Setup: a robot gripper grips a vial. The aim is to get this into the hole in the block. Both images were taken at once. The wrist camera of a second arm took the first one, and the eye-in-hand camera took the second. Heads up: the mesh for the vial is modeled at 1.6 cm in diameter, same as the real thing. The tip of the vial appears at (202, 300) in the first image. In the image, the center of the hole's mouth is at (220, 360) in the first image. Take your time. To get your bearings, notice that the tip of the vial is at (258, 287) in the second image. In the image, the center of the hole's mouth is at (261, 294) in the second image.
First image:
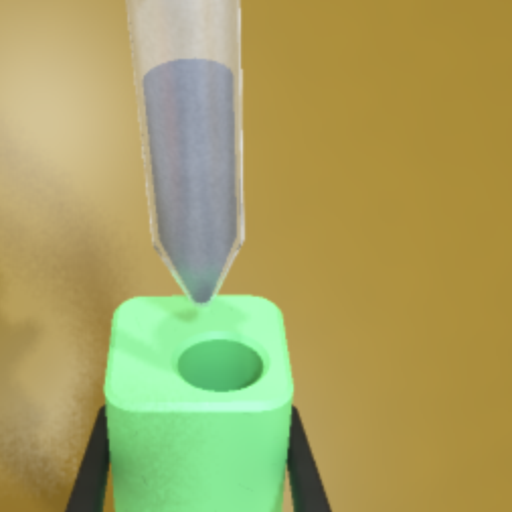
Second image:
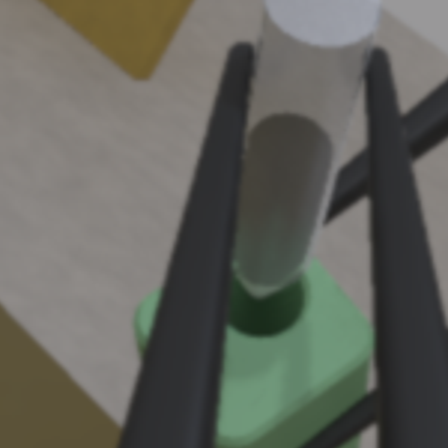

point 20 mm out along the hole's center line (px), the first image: (222, 269)
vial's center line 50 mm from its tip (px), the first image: (185, 33)
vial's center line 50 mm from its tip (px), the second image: (296, 121)
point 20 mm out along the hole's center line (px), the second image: (260, 240)
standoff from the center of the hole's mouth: 11.6 mm
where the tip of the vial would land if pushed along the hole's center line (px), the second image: (259, 317)
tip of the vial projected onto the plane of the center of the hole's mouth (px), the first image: (201, 350)

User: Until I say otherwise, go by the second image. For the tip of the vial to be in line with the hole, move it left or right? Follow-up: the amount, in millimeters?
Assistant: right, 0.5 mm

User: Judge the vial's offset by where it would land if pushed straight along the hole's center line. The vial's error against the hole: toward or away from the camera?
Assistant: Toward

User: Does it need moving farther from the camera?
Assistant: Yes.

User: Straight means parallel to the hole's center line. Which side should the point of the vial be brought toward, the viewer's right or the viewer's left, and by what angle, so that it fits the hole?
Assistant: The viewer's right, 7.1°

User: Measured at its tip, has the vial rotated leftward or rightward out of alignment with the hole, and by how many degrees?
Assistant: Leftward, 7.1°

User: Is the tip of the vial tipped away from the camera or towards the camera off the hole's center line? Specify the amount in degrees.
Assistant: towards, 1.1°

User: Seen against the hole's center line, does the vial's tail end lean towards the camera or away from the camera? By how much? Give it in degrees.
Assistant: away, 1.1°
